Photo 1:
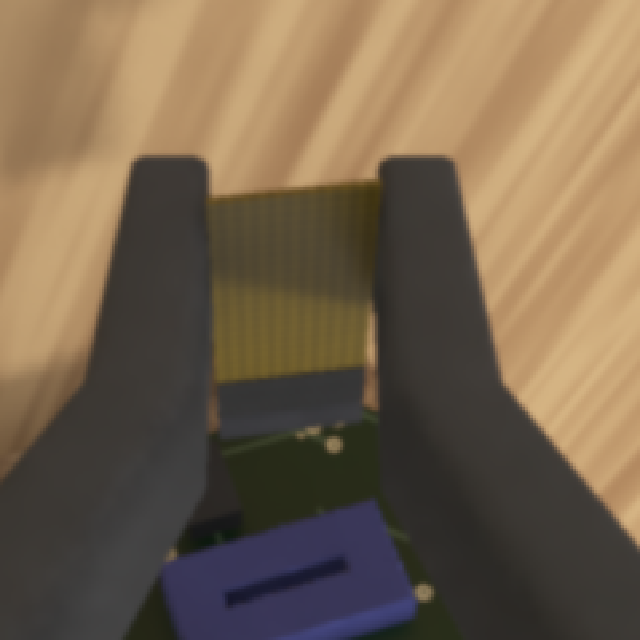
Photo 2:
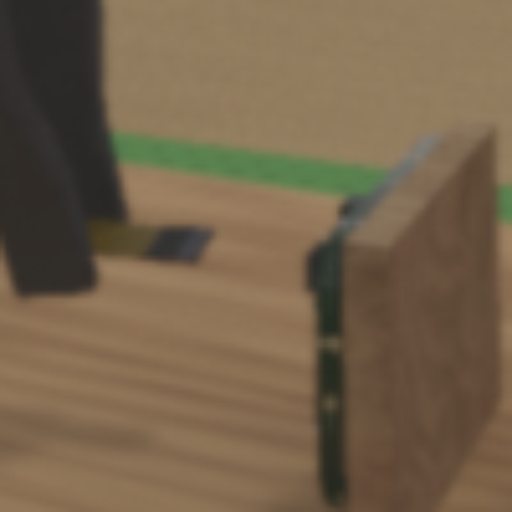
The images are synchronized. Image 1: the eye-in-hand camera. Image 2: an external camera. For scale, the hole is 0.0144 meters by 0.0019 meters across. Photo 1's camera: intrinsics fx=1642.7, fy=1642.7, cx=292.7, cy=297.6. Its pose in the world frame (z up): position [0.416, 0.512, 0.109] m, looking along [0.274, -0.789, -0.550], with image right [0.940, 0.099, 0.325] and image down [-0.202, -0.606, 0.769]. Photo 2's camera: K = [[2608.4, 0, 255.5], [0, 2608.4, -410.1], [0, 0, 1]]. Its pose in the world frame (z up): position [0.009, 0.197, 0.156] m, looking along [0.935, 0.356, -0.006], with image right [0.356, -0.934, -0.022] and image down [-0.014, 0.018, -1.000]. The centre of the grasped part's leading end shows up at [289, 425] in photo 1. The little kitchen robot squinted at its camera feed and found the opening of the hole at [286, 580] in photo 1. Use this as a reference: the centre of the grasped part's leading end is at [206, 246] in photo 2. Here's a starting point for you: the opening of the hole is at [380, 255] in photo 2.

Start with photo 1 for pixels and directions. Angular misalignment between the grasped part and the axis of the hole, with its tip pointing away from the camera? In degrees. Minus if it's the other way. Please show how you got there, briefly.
If it were straight, the grasped part would be seen about 31° from end-on
It's seen about 30° from end-on
Its rear end leans 31 - 30 = 1° towards the camera, so its tip points away from the camera
=> 1
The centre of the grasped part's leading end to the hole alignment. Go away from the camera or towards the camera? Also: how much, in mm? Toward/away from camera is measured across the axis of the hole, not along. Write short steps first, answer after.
Photo 1: tip at [289, 425], hole at [286, 580]
Photo 2: tip at [206, 246], hole at [380, 255]
Let g be the gap along the axis, d the offset away from photo 1's camera, and s the offset to the right in photo 1
s ≈ 0.0 mm
In photo 1 it looks 14.6 mm out along the axis: 0.44 g + 0.9 d = 14.6
In photo 2 it looks 32.3 mm out along the axis: 0.98 g - 0.13 d - 0.18 s = 32.3
Solving: g = 33.0 mm, d = 0.1 mm
=> Towards, 0.1 mm
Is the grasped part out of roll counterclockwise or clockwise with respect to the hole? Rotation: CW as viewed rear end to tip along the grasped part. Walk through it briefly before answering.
Across its tip, its midline runs from [218, 434] to [360, 417]
Matched to the hole, that would run from [221, 445] to [357, 406]
So it's rolled about 11° clockwise
=> Clockwise
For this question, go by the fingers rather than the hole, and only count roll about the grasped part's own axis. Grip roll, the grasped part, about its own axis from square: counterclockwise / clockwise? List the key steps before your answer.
Across its tip, its midline runs from [218, 434] to [360, 417]
Square in the fingers, that would run from [218, 425] to [361, 426]
So it's rolled about 8° counterclockwise
=> Counterclockwise
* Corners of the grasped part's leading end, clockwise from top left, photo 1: [218, 429], [359, 412], [361, 422], [219, 439]
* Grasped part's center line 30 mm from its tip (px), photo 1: [293, 240]
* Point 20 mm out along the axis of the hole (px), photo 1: [288, 493]
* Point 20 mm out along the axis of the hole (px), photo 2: [274, 249]
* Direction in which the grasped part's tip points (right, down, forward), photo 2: [0.97, 0.00, -0.26]
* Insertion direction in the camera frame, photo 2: [0.96, -0.02, -0.27]
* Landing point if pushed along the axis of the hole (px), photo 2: [380, 255]
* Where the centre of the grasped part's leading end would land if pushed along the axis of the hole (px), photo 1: [286, 580]
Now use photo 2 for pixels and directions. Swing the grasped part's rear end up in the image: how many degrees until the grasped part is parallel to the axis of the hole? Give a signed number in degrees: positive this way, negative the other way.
-1
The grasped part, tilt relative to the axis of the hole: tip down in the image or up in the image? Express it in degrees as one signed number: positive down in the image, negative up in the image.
1
